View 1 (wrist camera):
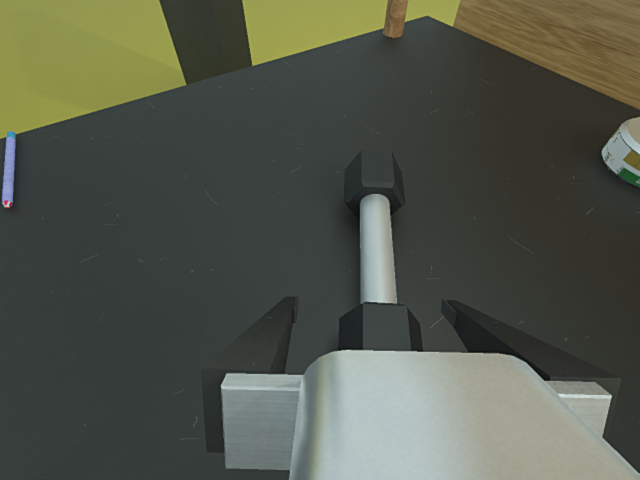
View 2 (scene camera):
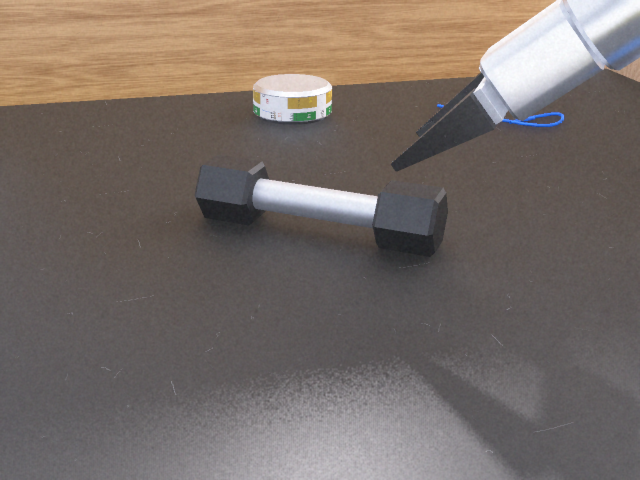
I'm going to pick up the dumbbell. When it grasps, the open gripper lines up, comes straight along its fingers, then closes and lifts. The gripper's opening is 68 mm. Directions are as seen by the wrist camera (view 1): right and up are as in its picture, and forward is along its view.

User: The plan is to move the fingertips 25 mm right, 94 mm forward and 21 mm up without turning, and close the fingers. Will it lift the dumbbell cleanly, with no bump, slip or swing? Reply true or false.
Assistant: true

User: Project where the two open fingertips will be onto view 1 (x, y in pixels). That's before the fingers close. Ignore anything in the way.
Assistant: [338, 251] and [428, 252]

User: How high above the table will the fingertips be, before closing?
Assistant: 17 mm

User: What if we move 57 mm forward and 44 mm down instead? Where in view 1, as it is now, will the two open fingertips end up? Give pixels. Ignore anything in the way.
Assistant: [304, 354] and [409, 356]

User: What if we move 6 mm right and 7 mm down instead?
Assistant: [311, 317] and [453, 320]

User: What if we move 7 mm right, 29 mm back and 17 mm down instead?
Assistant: [311, 359] and [486, 363]

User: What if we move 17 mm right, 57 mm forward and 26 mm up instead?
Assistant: [330, 246] and [435, 248]
